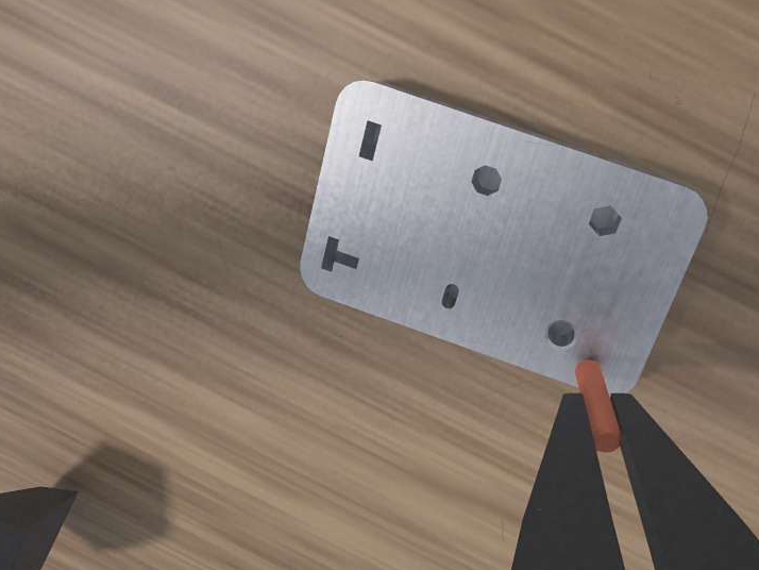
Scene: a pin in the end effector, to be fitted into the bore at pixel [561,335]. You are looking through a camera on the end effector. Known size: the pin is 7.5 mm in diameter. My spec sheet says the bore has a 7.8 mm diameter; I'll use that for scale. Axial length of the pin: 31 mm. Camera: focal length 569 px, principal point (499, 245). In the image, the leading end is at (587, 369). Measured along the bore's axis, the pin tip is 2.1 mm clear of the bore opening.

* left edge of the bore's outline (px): (547, 334)
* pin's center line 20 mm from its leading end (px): (598, 412)
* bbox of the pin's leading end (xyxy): [577, 360, 597, 377]
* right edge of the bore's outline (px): (574, 335)
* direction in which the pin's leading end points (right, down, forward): [0.00, -0.35, 0.94]
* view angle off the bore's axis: 24 degrees
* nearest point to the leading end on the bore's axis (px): (560, 338)
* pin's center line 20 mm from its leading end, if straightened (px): (588, 405)
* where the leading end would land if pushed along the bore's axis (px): (587, 365)
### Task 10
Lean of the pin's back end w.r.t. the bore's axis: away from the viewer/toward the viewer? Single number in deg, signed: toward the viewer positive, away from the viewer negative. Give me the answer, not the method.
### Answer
-6
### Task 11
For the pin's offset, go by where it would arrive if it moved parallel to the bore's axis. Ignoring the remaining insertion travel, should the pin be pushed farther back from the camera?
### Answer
No.
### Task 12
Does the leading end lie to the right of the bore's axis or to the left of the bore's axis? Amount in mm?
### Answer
8 mm right
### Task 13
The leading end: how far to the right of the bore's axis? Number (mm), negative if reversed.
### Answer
8
